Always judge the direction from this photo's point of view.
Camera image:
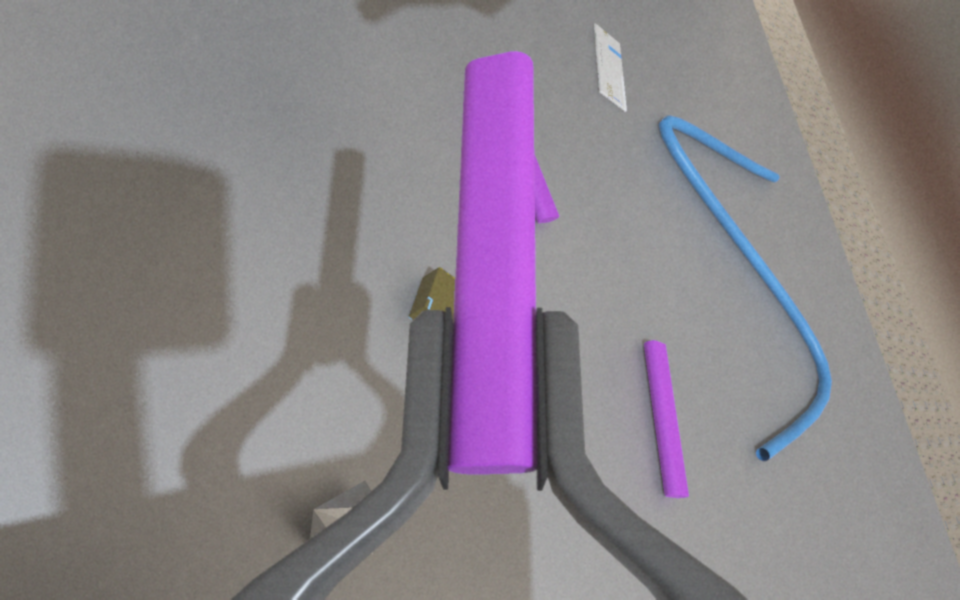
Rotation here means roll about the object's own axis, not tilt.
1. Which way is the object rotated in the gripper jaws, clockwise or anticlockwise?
anticlockwise
